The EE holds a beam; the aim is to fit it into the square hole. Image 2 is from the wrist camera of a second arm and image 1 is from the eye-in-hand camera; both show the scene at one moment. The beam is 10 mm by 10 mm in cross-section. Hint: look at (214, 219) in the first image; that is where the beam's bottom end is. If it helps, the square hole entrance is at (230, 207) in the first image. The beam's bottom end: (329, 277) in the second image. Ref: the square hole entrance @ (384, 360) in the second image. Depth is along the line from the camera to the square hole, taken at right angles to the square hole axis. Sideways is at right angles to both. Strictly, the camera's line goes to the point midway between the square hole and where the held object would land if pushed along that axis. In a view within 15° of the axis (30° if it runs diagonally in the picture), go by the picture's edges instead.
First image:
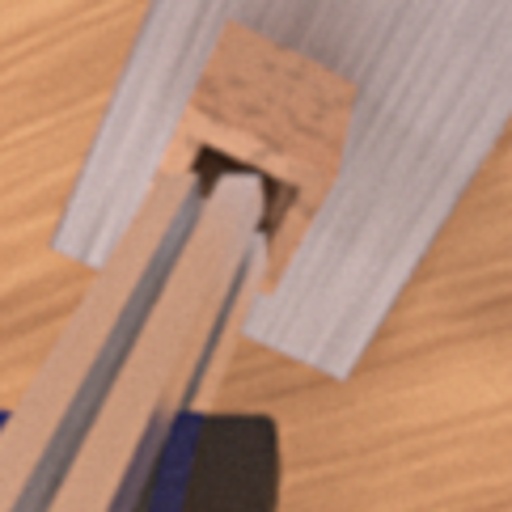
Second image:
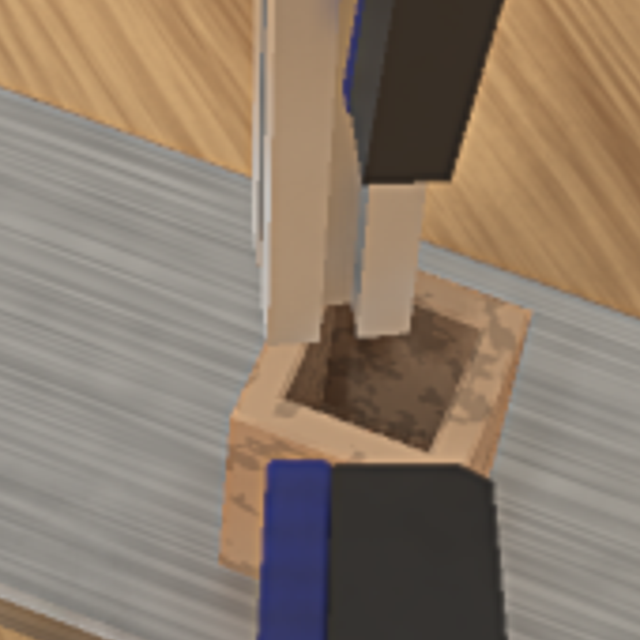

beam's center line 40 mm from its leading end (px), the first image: (95, 459)
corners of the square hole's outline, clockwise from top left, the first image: (202, 142), (299, 190), (257, 268), (163, 224)
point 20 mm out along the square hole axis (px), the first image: (195, 307)
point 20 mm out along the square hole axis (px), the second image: (409, 214)
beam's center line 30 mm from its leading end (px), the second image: (344, 39)
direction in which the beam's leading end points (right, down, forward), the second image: [-0.03, 0.45, 0.89]
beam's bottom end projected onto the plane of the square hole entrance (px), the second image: (319, 356)
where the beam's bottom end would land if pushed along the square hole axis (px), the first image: (233, 168)
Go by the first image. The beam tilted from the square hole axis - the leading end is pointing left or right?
right
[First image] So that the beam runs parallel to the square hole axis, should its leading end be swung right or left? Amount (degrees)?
left, 3°
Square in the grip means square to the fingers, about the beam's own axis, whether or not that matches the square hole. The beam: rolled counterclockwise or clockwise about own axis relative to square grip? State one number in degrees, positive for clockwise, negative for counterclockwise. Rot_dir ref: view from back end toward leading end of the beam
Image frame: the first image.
0
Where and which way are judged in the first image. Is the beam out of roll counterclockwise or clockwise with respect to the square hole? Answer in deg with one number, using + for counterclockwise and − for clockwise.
28
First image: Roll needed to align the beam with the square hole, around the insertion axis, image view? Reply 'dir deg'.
cw 28
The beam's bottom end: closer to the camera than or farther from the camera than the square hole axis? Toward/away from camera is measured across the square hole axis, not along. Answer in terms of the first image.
closer
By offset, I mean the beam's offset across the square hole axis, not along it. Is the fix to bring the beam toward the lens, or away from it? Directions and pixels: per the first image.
Away from the lens, 5 mm.
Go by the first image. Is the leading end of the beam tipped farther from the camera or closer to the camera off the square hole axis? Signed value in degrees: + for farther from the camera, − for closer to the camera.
1
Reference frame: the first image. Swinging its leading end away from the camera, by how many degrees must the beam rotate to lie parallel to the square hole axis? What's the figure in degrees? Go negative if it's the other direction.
-1
